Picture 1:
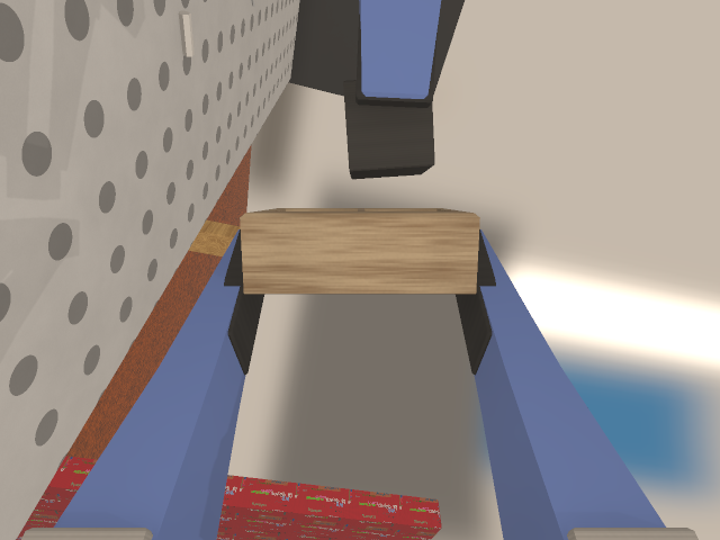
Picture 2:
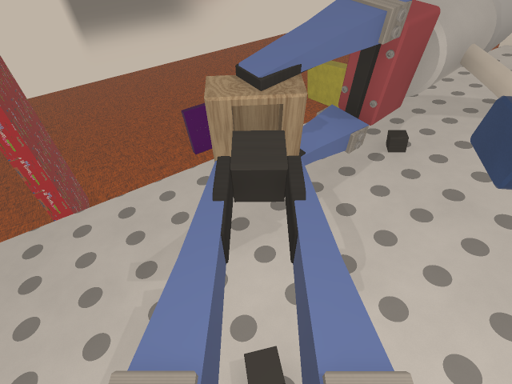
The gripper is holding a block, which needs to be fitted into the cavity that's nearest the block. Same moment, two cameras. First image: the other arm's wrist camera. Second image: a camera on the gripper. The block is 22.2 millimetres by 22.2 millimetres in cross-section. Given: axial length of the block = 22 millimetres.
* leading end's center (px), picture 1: [389, 173]
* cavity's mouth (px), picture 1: [404, 210]
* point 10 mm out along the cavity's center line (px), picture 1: [405, 174]
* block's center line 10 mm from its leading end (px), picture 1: [387, 137]
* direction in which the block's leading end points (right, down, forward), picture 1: [0.07, 0.99, 0.12]
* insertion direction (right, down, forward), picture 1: [0.00, 0.98, 0.18]
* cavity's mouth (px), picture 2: [257, 126]
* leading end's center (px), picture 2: [258, 148]
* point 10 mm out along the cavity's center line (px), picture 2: [259, 140]
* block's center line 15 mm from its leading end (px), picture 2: [258, 173]
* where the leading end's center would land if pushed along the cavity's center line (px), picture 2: [257, 134]
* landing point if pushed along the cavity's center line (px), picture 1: [388, 210]
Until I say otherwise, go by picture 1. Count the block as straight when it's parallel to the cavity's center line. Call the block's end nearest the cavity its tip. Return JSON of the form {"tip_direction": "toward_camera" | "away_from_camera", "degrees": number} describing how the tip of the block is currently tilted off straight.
{"tip_direction": "toward_camera", "degrees": 2.8}
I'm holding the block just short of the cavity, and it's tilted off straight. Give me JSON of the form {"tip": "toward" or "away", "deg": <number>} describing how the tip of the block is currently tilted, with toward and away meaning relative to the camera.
{"tip": "toward", "deg": 2.8}
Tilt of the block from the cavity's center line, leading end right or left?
right
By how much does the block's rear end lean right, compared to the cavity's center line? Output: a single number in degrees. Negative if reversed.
-4.1
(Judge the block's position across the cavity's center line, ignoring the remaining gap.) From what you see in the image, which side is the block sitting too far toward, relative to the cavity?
The left
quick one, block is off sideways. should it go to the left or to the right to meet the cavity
to the right
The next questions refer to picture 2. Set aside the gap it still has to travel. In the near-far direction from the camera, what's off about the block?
It's too far from the camera.
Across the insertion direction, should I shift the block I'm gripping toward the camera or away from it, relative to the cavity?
I should shift it toward the camera.
